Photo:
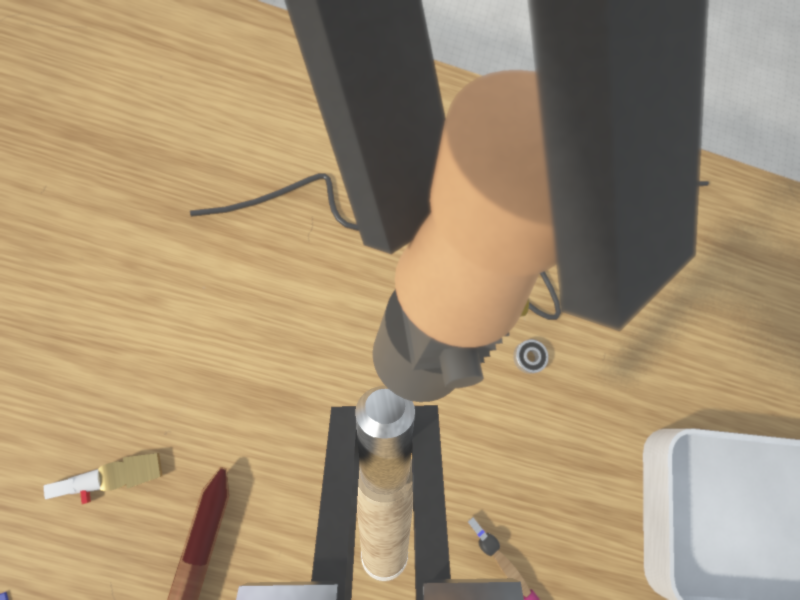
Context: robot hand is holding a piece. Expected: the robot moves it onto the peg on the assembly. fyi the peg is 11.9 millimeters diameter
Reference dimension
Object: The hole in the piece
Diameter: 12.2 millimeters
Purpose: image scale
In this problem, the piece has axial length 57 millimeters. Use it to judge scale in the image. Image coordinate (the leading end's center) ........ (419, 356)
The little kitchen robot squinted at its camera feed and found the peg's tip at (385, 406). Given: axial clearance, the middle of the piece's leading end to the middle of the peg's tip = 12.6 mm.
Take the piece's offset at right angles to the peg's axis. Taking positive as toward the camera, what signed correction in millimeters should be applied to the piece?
+4 mm
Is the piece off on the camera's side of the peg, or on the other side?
the other side
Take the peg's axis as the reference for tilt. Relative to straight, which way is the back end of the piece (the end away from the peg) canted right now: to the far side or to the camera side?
Camera side
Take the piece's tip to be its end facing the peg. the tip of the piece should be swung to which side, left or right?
right
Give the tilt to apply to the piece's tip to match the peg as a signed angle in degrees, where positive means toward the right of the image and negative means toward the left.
+9°
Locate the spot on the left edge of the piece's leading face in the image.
(372, 351)
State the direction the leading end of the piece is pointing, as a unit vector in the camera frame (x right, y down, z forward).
[-0.18, 0.43, 0.89]
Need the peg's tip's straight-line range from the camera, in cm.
11.0 cm
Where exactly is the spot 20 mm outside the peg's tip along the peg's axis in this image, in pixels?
(385, 346)
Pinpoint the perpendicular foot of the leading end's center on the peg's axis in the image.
(385, 370)
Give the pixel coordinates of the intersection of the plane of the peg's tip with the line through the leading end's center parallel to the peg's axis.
(416, 391)
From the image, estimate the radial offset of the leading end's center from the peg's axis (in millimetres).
7 mm
